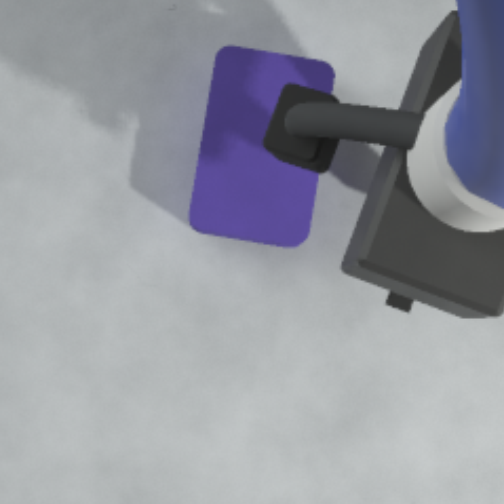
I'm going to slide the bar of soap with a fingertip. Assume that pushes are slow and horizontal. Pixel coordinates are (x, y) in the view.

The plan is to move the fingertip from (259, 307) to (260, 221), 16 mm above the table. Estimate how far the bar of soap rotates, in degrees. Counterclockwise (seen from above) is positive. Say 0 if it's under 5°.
0
